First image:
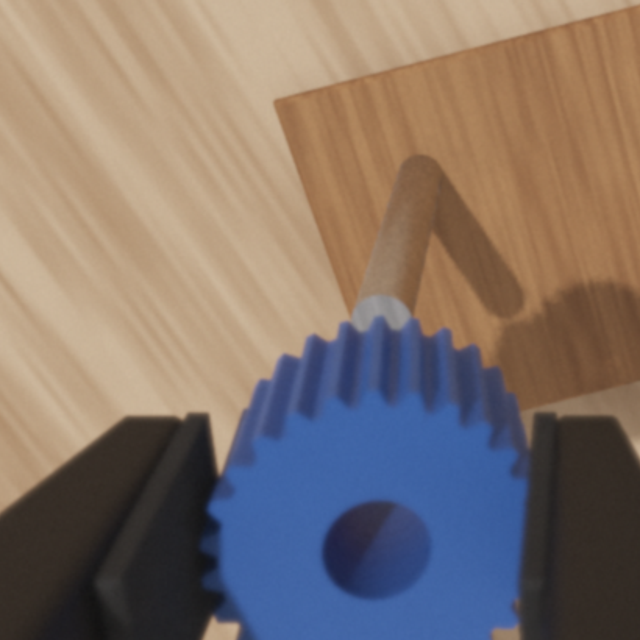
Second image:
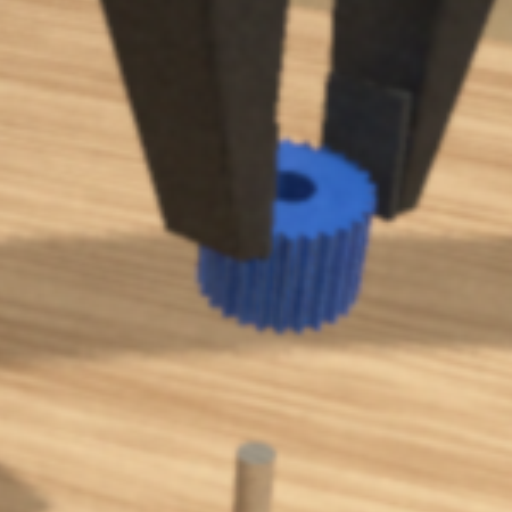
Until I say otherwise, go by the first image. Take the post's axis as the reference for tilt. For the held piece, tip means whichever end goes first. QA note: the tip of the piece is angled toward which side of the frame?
Left
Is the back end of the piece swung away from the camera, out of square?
No
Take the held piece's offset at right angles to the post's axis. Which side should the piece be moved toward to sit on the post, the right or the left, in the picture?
left
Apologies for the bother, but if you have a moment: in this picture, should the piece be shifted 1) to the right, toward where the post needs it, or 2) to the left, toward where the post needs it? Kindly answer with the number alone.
2
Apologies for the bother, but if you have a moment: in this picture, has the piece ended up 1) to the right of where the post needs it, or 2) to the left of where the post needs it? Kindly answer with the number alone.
1
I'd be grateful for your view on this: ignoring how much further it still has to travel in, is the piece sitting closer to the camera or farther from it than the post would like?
closer
